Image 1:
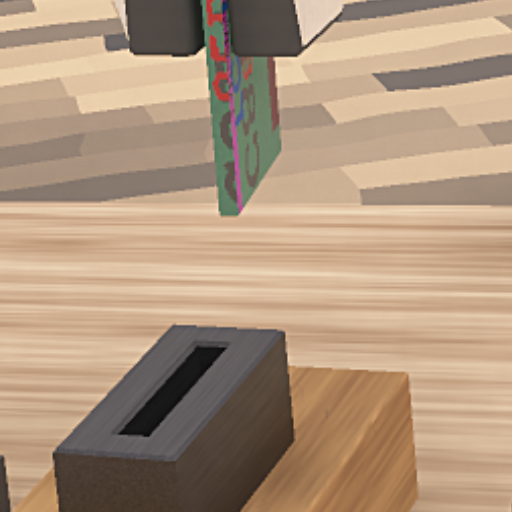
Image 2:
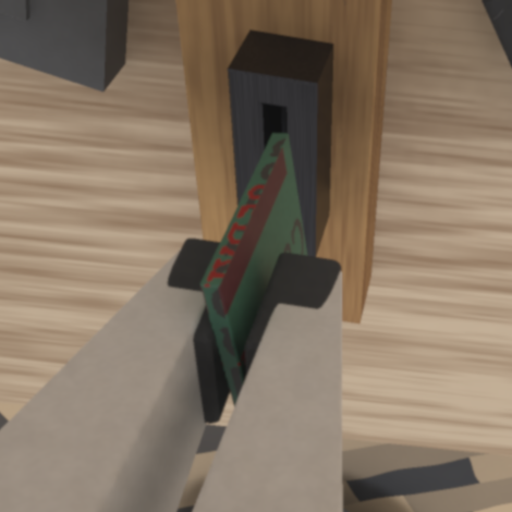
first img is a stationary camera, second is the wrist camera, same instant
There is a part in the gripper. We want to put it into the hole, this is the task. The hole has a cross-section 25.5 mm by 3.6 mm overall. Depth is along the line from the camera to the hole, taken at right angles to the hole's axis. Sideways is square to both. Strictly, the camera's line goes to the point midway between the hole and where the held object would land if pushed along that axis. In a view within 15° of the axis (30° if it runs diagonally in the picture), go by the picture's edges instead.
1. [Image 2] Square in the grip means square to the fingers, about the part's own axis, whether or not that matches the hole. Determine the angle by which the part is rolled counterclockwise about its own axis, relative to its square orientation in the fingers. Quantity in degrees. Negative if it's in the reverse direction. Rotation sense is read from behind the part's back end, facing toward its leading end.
8

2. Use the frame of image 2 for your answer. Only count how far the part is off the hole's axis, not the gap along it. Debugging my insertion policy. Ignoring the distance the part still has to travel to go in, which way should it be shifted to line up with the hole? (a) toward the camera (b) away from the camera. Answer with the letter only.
b

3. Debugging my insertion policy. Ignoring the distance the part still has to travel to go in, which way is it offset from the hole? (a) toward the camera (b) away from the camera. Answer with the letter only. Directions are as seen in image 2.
a

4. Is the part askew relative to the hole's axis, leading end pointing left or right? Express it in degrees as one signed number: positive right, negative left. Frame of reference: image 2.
1

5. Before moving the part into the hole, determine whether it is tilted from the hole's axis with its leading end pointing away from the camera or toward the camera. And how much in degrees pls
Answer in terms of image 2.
away, 2°

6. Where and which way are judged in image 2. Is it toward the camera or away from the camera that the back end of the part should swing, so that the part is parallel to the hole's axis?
away

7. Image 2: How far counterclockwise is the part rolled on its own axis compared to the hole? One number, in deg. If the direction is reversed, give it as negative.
8
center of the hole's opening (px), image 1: [172, 386]
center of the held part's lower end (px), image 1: [251, 183]
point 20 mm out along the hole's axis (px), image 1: [154, 214]
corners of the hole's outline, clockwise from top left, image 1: [197, 341], [227, 343], [146, 434], [114, 432]
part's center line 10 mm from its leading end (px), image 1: [244, 94]
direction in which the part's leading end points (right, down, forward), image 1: [0.10, 0.96, 0.25]
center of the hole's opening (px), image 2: [274, 173]
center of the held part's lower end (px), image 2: [293, 207]
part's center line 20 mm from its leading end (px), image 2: [257, 298]
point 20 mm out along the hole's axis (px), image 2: [243, 249]
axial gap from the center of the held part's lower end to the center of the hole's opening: 20 mm
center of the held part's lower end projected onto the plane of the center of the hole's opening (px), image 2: [321, 131]
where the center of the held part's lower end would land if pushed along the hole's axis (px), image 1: [268, 356]

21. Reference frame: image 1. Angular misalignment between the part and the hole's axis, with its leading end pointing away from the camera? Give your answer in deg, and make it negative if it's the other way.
-2

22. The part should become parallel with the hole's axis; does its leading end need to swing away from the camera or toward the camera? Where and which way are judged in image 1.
away
